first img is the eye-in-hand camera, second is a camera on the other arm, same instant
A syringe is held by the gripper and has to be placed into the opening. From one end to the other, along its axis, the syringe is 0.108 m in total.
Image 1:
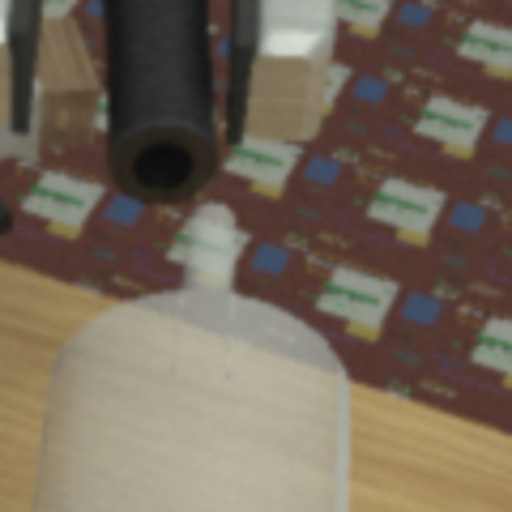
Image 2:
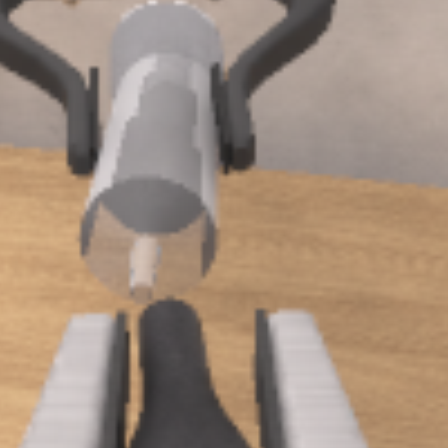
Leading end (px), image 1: [212, 220]
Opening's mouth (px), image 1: [163, 166]
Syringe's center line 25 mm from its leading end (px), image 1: [192, 467]
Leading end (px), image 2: [140, 294]
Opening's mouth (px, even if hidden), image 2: [168, 326]
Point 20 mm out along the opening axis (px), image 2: [160, 266]
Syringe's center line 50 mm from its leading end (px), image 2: [157, 171]
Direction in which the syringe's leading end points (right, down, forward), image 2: [-0.03, 0.45, -0.89]
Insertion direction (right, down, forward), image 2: [0.07, 0.44, -0.90]
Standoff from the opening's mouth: 7.6 mm
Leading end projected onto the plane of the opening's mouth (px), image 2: [143, 318]
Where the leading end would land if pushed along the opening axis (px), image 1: [208, 152]

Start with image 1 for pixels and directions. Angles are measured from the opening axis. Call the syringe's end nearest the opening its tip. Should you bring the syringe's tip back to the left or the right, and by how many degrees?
The left, 6°

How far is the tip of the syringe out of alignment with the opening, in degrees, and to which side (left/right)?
6 degrees, right

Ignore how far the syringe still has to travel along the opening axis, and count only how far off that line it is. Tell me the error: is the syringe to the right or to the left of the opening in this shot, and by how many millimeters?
To the right, 3.6 millimeters

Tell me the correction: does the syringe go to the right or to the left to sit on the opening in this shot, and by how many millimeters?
To the left, 3.6 millimeters
